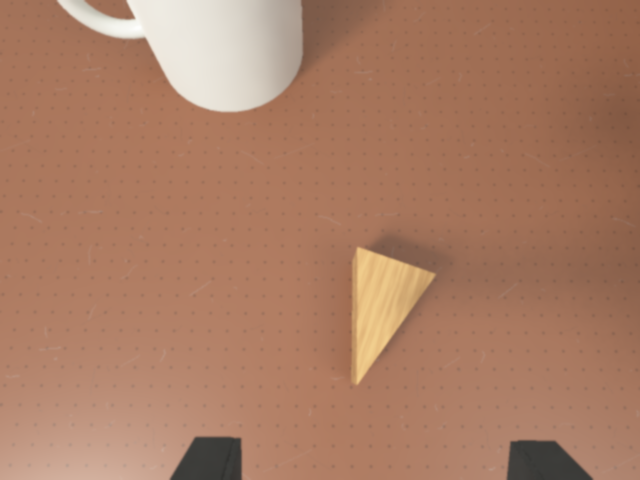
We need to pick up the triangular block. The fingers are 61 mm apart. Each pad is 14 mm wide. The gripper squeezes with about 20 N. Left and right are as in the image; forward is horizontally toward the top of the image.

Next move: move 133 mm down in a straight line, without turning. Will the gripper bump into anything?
Yes
